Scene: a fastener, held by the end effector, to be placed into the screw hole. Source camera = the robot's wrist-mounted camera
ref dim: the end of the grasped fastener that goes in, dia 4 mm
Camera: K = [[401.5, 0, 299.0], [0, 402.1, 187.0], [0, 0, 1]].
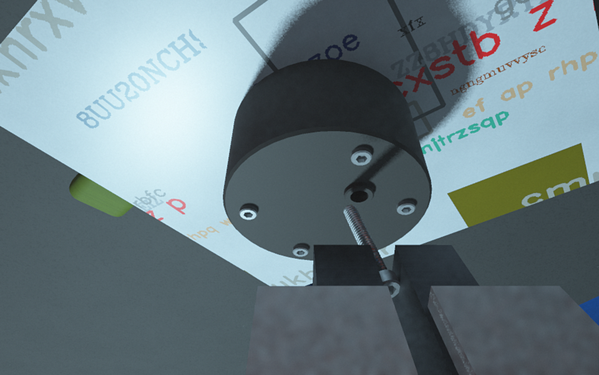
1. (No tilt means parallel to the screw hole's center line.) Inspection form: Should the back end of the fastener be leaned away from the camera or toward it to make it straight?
The back end should be leaned 13.5° away from the camera.
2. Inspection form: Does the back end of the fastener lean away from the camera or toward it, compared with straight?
The back end leans 13.5° toward the camera.
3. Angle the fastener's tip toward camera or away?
toward
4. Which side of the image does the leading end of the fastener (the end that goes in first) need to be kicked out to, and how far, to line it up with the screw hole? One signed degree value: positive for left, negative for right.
-12.4°
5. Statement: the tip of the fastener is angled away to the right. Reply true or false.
false
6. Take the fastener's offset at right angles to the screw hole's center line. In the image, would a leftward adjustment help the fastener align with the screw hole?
No
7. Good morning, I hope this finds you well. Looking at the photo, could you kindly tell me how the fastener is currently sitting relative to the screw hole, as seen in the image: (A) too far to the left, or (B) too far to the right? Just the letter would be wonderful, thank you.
A
